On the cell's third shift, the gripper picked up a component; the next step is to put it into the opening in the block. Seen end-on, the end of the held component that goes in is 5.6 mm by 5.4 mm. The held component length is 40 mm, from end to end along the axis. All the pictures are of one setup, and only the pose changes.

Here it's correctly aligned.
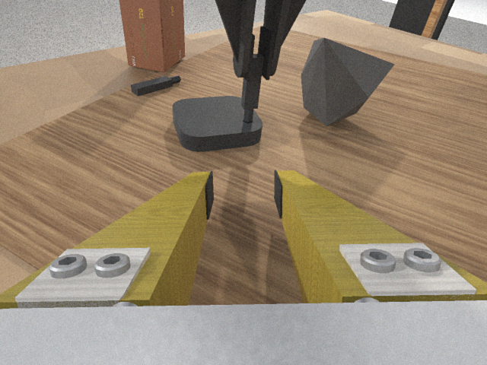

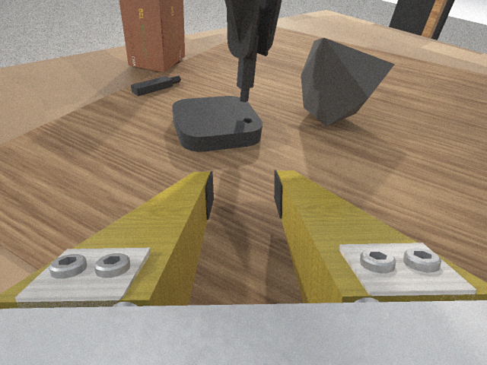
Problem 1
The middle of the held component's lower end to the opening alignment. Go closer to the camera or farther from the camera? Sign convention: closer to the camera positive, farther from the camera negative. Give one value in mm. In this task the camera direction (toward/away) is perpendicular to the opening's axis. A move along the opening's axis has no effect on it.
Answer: 11
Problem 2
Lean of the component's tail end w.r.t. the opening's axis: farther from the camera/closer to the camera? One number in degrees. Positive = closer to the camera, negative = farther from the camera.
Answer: 0

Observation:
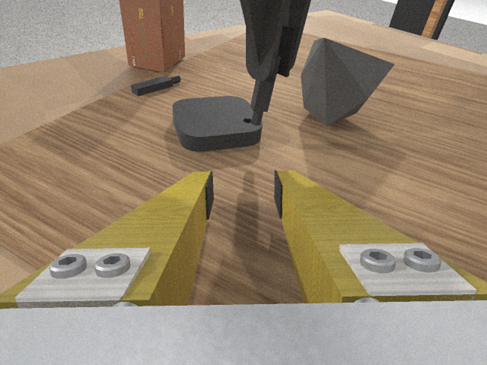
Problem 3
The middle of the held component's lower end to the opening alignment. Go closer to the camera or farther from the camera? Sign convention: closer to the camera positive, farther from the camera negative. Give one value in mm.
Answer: -12
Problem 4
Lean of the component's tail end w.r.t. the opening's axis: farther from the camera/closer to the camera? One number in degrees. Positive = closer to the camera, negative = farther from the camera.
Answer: -4

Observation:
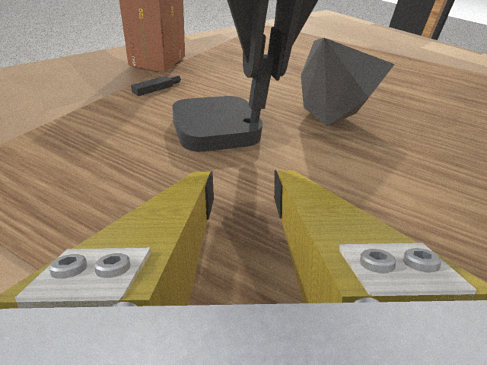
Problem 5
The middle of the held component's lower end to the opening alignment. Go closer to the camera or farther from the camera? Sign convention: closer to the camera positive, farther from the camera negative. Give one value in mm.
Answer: 1
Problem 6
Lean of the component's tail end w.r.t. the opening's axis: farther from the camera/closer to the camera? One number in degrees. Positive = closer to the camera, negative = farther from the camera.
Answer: -1

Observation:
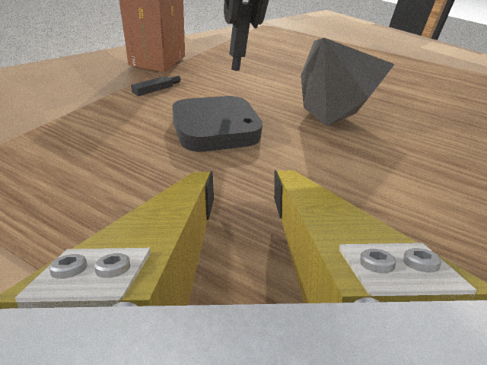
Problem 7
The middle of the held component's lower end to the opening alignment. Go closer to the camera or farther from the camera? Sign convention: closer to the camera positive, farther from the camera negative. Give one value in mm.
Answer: 33
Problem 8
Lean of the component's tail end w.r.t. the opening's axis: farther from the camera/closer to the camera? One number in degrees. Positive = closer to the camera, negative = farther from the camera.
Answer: -1

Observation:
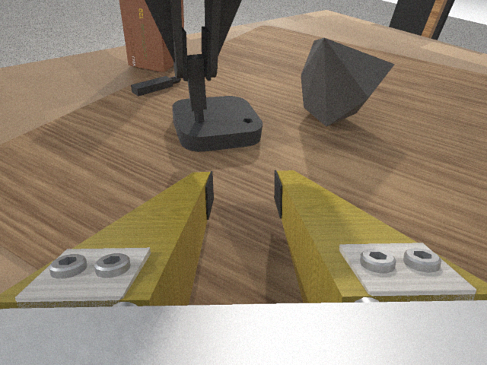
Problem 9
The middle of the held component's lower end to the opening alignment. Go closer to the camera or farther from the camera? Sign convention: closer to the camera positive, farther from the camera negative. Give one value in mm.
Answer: -5
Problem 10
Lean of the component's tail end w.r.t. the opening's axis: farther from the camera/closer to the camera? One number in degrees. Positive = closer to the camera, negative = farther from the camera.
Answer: 7

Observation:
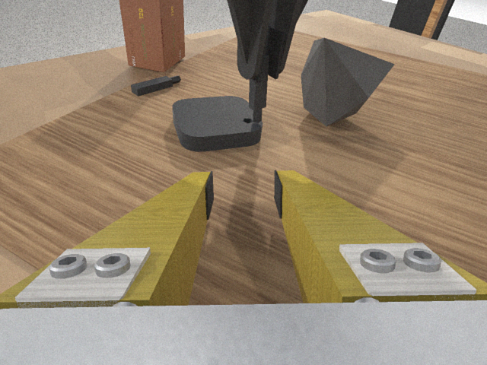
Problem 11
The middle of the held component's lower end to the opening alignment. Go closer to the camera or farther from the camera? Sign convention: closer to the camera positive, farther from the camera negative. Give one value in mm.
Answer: -2
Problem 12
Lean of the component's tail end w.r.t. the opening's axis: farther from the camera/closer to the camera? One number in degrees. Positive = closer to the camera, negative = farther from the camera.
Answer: 2
